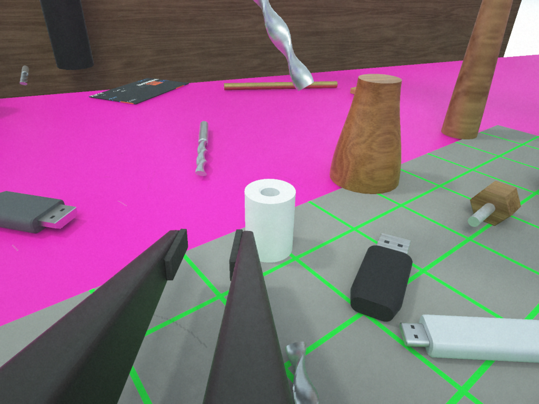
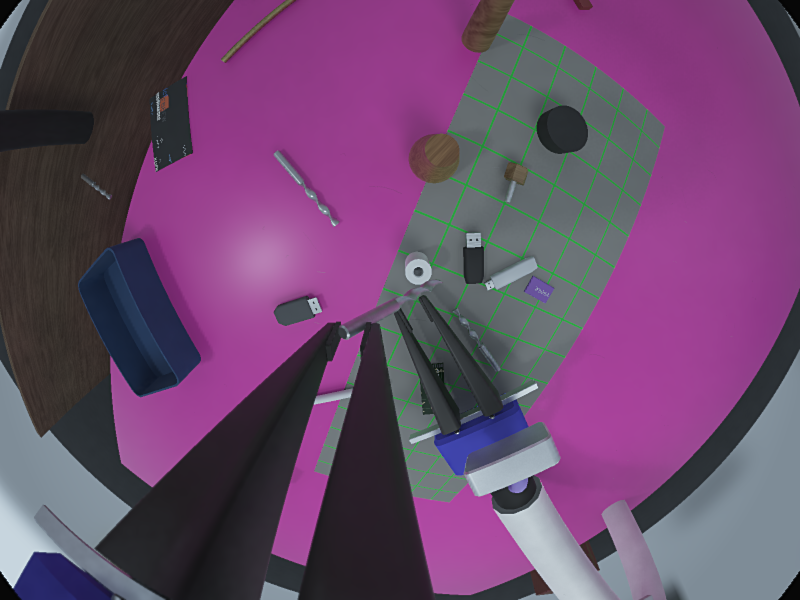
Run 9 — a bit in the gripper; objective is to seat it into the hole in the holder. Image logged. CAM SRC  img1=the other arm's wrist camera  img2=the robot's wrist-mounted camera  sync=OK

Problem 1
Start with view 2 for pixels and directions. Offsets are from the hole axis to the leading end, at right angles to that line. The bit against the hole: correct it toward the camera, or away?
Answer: away
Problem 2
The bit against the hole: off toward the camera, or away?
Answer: toward the camera
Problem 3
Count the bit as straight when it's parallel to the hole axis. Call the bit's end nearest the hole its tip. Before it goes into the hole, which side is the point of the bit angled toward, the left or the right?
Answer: It's angled toward the right.
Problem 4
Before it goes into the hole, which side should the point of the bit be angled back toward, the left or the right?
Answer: It should be angled back toward the left.
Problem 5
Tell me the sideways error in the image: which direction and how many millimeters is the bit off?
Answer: Right, 10.9 mm
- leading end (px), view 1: (305, 86)
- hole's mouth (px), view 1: (270, 190)
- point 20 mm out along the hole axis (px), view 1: (271, 141)
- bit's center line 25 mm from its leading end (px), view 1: (269, 14)
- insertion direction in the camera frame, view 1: [-0.02, 0.86, 0.51]
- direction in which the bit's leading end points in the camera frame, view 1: [0.48, 0.86, 0.19]
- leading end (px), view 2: (437, 281)
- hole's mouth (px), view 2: (418, 272)
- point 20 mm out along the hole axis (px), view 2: (419, 279)
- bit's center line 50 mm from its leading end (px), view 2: (388, 308)
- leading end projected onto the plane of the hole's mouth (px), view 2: (431, 265)
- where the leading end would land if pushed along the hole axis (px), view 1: (299, 192)
